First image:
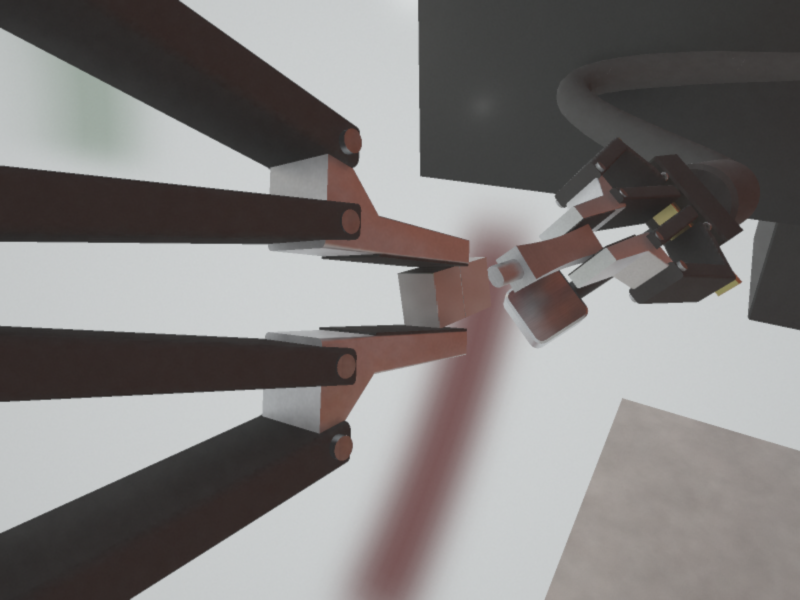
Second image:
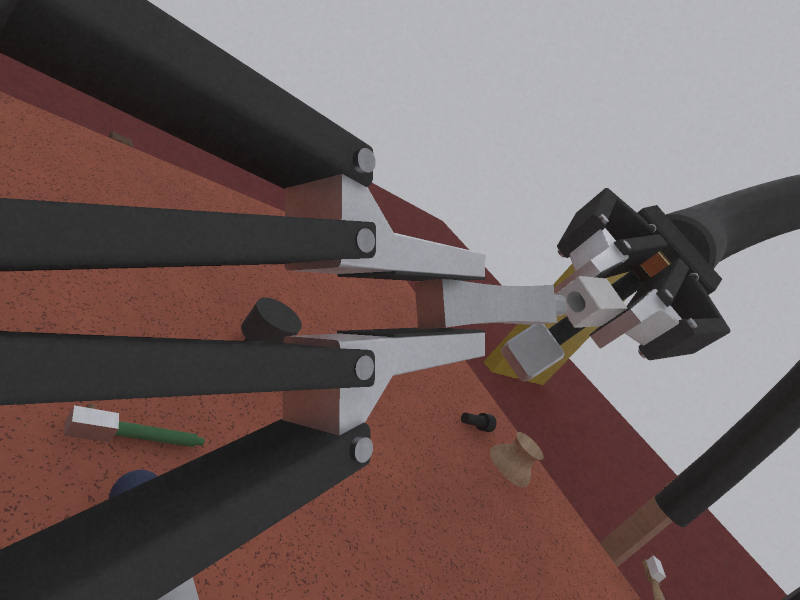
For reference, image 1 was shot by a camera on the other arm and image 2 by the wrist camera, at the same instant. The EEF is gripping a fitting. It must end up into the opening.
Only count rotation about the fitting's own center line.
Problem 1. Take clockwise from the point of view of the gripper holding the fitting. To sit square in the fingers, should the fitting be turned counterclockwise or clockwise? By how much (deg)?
clockwise, 6°
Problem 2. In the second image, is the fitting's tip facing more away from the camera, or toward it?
away
